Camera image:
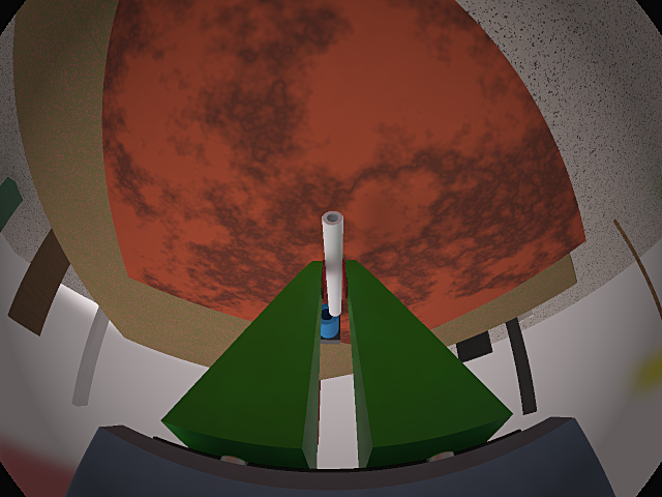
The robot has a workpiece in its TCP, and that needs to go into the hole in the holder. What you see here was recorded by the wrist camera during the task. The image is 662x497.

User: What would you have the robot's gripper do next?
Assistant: Move the workpiece 6.7 mm left and 1.0 mm to the near side. Then push it straight in.
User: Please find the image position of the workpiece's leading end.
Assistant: (335, 310)
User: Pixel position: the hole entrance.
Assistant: (326, 313)
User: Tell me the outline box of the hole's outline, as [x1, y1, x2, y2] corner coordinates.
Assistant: [320, 308, 332, 319]
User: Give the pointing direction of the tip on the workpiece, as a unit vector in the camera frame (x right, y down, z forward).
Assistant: [0.02, 0.62, 0.78]
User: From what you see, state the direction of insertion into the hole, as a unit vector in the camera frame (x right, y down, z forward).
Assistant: [0.02, 0.62, 0.78]
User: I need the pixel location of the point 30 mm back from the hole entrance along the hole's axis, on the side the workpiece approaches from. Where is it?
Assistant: (324, 296)
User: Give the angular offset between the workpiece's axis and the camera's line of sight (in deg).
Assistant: 24°
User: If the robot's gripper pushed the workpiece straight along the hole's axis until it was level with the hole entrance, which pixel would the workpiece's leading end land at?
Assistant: (335, 312)
